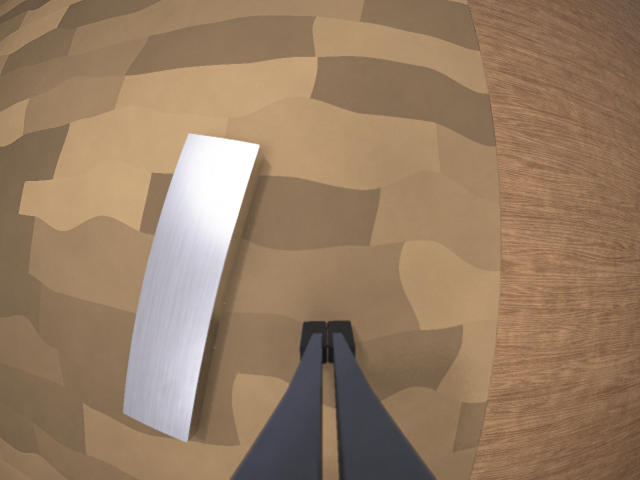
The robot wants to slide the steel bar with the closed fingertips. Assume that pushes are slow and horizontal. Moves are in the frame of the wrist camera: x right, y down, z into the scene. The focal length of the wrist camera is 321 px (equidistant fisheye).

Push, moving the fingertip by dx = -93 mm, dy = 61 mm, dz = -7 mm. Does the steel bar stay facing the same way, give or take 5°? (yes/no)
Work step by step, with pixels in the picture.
The push goes from (327, 329) to (140, 433).
In the picture, it goes mostly left.
The center of mass is at (184, 289).
The push's line passes below the center of mass.
Pushing left, below the center of mass, turns it clockwise.
Answer: no
